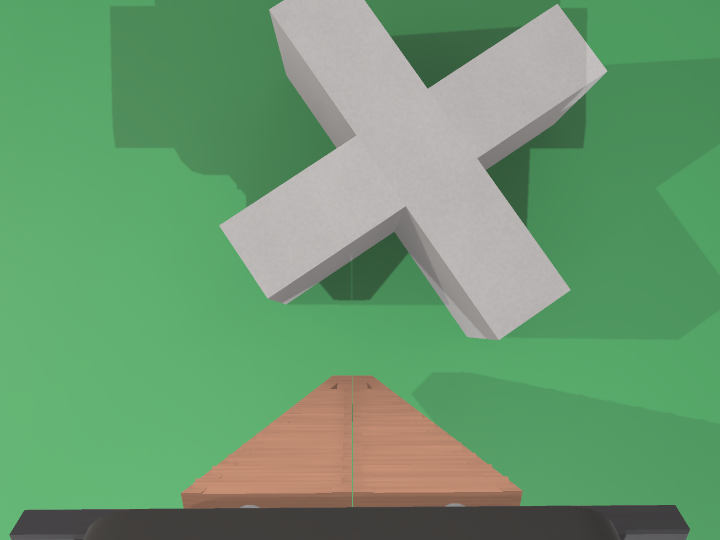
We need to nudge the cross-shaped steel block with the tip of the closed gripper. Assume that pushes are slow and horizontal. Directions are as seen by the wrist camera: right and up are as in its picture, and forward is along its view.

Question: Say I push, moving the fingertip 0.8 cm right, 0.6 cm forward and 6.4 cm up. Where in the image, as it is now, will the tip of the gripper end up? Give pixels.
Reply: (384, 133)

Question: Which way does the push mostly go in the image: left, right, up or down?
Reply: up

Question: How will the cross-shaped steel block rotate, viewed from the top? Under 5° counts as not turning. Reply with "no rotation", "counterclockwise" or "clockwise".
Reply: clockwise

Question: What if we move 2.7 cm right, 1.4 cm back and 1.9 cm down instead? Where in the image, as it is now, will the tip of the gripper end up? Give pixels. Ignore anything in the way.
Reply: (470, 483)

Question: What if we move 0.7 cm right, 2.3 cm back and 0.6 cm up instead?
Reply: (383, 381)

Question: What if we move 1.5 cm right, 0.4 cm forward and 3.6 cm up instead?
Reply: (409, 243)

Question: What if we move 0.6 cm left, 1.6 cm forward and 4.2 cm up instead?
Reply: (332, 223)
